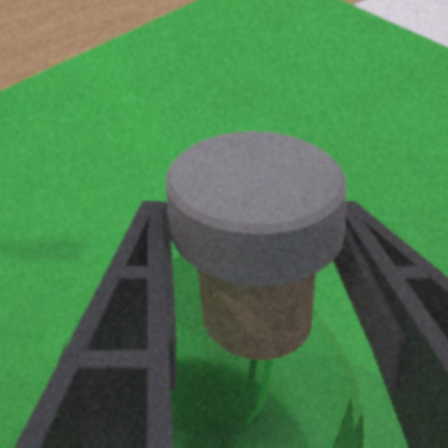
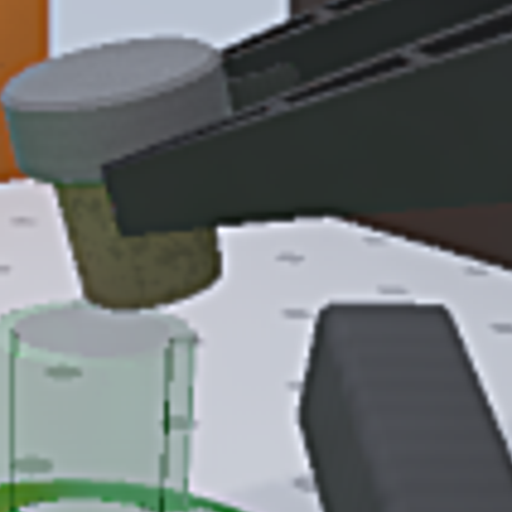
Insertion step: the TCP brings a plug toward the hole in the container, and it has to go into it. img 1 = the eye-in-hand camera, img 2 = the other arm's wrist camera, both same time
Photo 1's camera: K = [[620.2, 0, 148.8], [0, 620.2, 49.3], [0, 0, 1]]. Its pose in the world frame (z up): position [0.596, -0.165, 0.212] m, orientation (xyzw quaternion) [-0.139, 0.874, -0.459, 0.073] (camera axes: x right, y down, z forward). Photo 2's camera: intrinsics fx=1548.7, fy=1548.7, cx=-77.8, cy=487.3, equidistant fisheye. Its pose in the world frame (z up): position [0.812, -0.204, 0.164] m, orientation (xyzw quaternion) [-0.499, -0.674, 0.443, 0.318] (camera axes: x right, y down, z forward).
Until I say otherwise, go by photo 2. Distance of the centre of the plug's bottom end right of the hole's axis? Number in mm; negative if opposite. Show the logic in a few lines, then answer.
Leading end at (152, 280), hole at (92, 330)
Gap along the axis ≈ 5.4 mm
Pushed straight in, it lands at (151, 315)
Its miss has a component of 58.2 px right
Scale that way ≈ 6.94 px/mm
Offset = 58.2 / 6.94 = 8.4 mm
So: +8.4
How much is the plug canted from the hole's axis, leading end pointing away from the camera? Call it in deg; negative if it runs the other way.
+6
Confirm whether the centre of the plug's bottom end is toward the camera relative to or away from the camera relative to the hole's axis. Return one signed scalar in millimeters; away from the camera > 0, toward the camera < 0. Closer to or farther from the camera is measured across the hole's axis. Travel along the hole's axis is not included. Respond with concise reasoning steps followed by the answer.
Photo 2: leading end at (152, 280), hole at (92, 330)
Photo 1: leading end at (256, 315), hole at (214, 288)
Let g be the gap along the axis, d the offset away from photo 2's camera, and s the offset to the right in photo 2
s ≈ 8.4 mm
In photo 2 it looks 7.6 mm out along the axis: 0.95 g + 0.31 d - 0.01 s = 7.6
In photo 1 it looks 8.5 mm across the axis (right is positive): 1.0 d + 0.03 s = 8.5
Solving: g = 5.4 mm, d = 8.2 mm
So: +8.2
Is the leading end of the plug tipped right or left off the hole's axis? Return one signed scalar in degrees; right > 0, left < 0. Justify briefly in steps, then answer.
Leading end at (152, 280)
30 mm back along its center line: (112, 83)
If it were straight, that would be at (158, 75)
The difference has a component of 46.3 px left
At about 7.19 px/mm, that's 46.3 / 7.19 = 6.4 mm
Its top leans asin(6.4 / 30) = 12° that way, so its leading end points right
So: +12
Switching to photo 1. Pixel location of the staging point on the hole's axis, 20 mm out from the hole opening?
(221, 226)
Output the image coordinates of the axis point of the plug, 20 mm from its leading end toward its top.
(254, 230)
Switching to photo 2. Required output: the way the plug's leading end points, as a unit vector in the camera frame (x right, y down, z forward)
[0.24, 0.85, 0.47]
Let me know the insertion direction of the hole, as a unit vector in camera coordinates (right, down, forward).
[0.01, 0.91, 0.41]
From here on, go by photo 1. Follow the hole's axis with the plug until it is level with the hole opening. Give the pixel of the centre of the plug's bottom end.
(254, 331)
